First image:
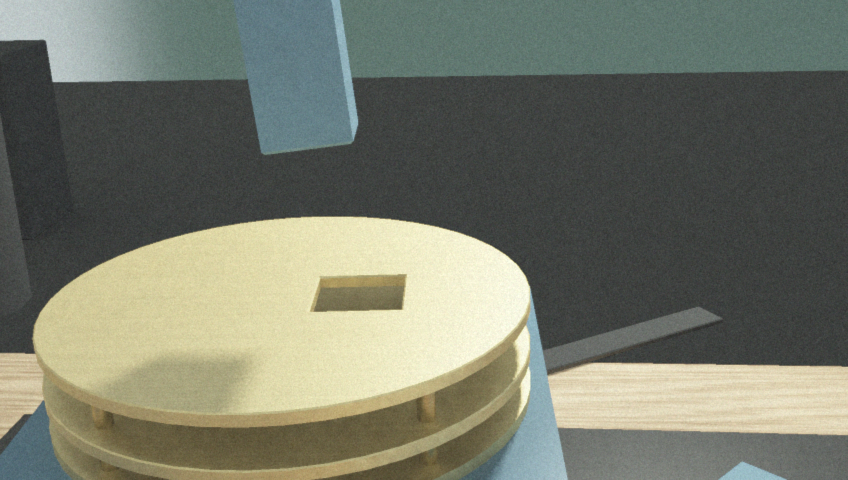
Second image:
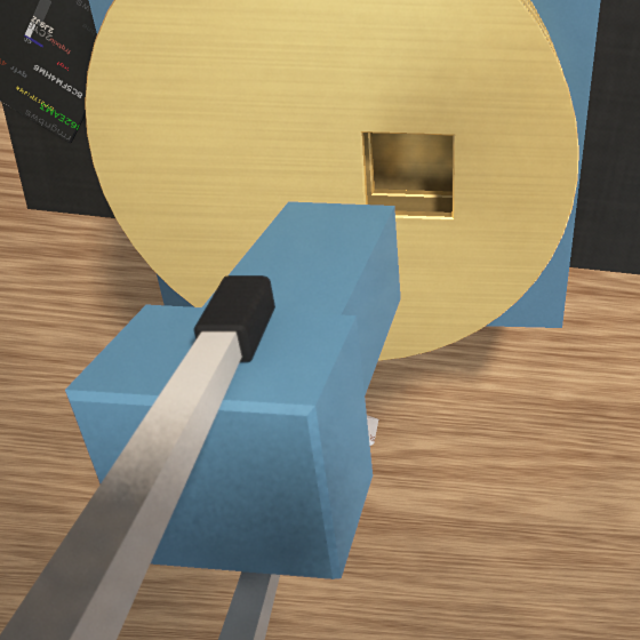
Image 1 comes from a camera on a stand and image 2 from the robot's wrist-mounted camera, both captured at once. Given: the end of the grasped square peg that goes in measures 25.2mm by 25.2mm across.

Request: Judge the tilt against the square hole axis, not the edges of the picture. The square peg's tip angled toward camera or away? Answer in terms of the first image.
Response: toward

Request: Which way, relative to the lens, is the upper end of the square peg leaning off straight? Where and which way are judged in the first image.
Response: Away from the lens

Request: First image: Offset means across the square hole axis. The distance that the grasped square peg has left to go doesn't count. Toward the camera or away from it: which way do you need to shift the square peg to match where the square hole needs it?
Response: Toward

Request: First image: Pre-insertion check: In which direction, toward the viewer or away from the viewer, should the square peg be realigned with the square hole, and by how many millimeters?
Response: Toward the viewer, 2 mm

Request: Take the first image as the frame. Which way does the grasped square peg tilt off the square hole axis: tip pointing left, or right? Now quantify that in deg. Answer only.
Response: 5° right
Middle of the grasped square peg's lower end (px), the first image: (312, 140)
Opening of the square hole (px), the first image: (359, 292)
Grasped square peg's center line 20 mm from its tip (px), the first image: (300, 69)
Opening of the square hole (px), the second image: (408, 177)
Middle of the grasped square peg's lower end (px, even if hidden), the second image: (347, 250)
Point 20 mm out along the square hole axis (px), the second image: (401, 206)
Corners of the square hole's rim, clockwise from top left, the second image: (361, 133), (453, 136), (452, 217), (366, 215)
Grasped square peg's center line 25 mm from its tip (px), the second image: (316, 304)
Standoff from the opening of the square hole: 46 mm
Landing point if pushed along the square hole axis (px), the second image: (372, 172)
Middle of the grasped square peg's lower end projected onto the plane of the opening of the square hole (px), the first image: (323, 291)
